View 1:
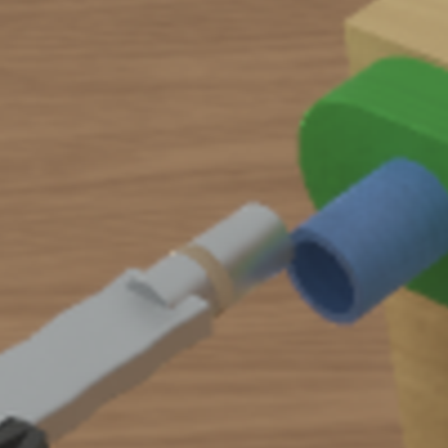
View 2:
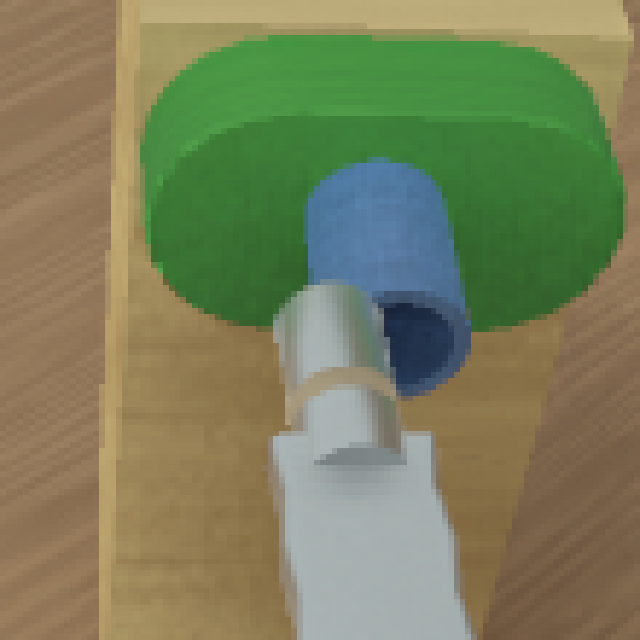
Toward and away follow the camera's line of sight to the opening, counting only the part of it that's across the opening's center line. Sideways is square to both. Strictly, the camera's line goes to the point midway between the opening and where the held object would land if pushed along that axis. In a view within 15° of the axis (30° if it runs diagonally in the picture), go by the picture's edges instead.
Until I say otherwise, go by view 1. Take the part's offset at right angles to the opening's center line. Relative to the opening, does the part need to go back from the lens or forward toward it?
Forward toward the lens, 1.6 mm.

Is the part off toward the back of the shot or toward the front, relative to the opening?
Toward the back

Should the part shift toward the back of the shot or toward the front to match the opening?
Toward the front

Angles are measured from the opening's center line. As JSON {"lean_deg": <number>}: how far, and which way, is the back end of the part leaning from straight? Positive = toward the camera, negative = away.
{"lean_deg": 3}

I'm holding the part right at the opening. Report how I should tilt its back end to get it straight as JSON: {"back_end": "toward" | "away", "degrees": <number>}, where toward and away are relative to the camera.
{"back_end": "away", "degrees": 3}

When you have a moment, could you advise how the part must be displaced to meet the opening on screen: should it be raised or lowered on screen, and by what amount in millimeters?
Lowered, 7.0 mm

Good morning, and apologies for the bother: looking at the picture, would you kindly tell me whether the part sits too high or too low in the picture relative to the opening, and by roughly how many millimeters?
Too high, by 7.0 mm
